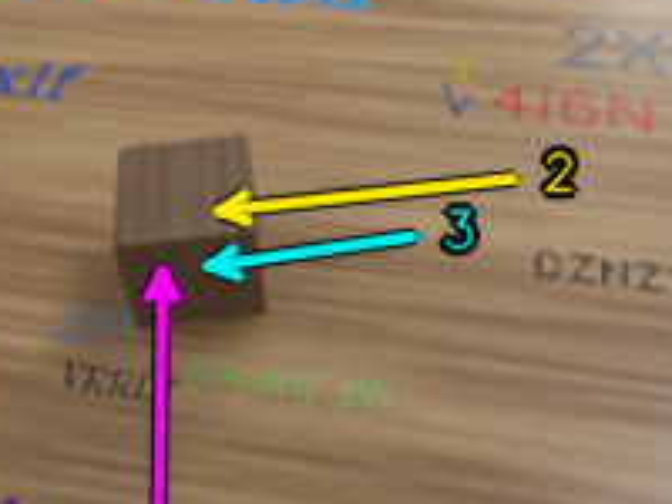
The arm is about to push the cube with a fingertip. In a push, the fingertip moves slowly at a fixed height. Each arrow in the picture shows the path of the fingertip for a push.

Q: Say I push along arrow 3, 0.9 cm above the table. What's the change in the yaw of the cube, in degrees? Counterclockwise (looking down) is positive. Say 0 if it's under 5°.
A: -28
